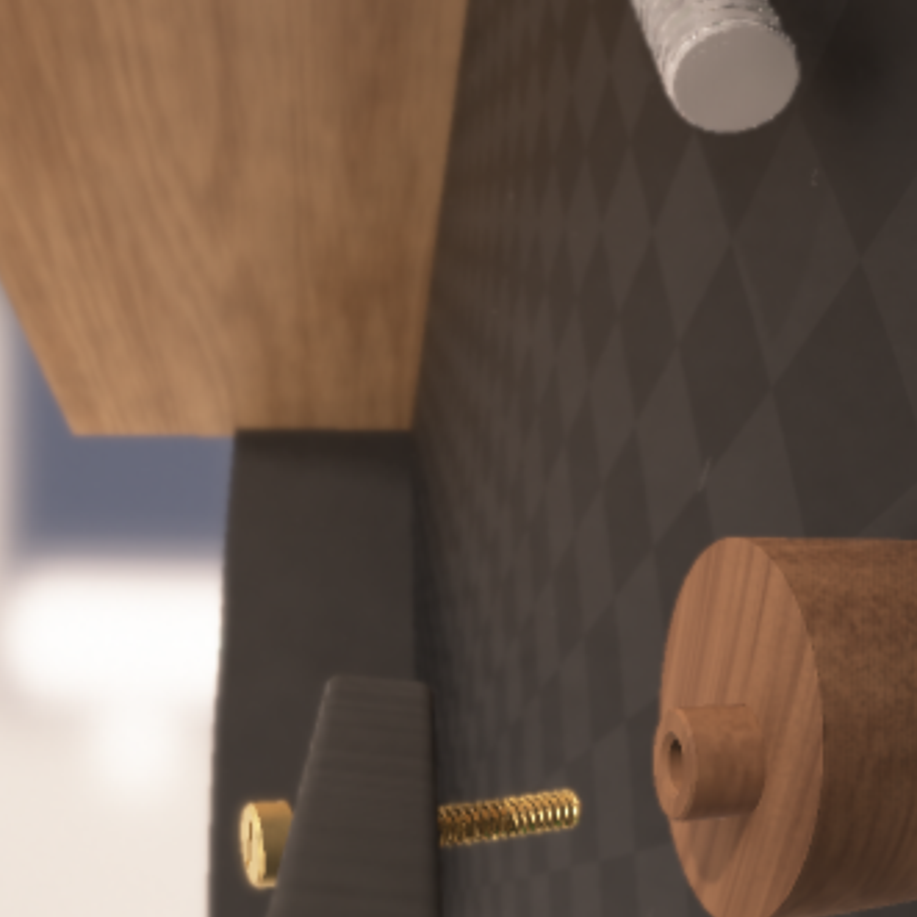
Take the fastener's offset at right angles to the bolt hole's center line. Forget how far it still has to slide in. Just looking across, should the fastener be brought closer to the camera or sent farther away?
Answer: closer
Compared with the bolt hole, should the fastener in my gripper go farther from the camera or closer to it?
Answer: It should go closer to the camera.
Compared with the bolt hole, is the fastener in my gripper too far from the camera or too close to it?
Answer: It's too far from the camera.
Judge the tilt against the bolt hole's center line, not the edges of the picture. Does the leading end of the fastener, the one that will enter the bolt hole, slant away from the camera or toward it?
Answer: away
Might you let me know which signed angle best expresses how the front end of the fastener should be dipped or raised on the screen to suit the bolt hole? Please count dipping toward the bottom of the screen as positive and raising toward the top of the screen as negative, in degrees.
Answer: +5°
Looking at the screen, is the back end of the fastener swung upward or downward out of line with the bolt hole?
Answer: downward
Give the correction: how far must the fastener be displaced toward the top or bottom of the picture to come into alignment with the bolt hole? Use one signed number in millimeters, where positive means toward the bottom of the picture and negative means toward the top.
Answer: -4 mm
